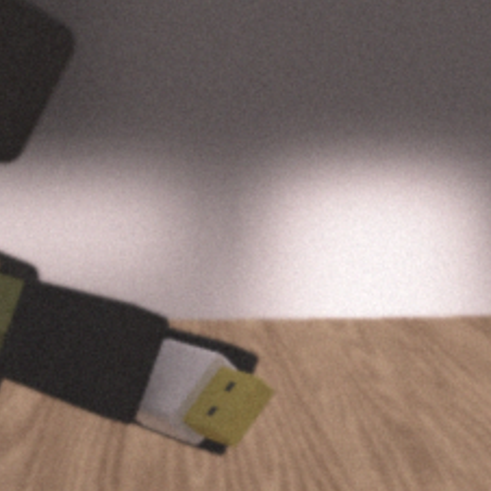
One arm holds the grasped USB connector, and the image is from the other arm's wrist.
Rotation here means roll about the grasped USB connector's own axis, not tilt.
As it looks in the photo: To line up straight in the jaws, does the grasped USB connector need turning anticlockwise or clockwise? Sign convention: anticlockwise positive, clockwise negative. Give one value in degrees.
20
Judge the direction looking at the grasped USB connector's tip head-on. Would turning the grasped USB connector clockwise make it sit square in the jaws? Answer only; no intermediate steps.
No
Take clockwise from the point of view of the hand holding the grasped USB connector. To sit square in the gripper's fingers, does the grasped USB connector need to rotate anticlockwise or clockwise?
Clockwise
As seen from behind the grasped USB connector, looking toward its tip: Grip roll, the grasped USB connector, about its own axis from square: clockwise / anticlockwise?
Anticlockwise
